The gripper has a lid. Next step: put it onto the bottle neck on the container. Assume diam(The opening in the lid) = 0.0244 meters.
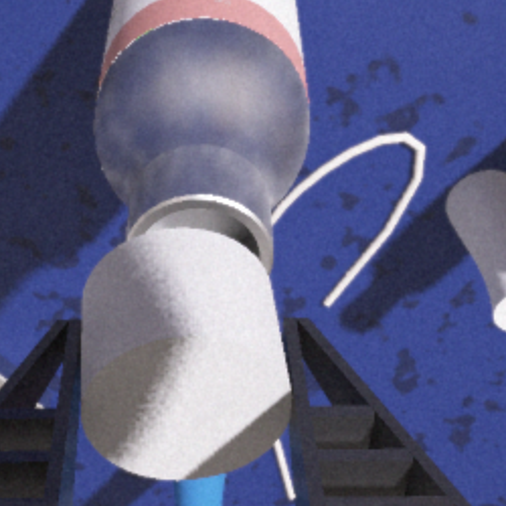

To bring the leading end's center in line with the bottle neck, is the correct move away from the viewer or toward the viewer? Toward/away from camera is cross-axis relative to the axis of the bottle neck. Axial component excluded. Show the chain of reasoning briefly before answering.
Leading end at (176, 303), bottle neck at (198, 259)
Gap along the axis ≈ 14.8 mm
Pushed straight on, it lands at (179, 241)
Its miss has a component of 17.8 px toward the viewer
Scale that way ≈ 5.25 px/mm
Offset = 17.8 / 5.25 = 3.4 mm
=> away

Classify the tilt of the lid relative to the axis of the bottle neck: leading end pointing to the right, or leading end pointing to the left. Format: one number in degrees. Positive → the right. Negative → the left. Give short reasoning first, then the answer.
Leading end at (176, 303)
20 mm back along its center line: (186, 406)
If it were straight, that would be at (172, 403)
The difference has a component of 13.7 px to the right
At about 7.81 px/mm, that's 13.7 / 7.81 = 1.8 mm
Its rear end leans asin(1.8 / 20) = 5° that way, so its leading end points to the left
=> -5
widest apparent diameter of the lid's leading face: 189 px
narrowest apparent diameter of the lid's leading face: 143 px
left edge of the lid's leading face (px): (82, 306)
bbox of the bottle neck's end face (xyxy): [127, 199, 270, 314]
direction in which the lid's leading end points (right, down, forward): [-0.04, -0.72, 0.70]
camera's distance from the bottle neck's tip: 15.5 cm
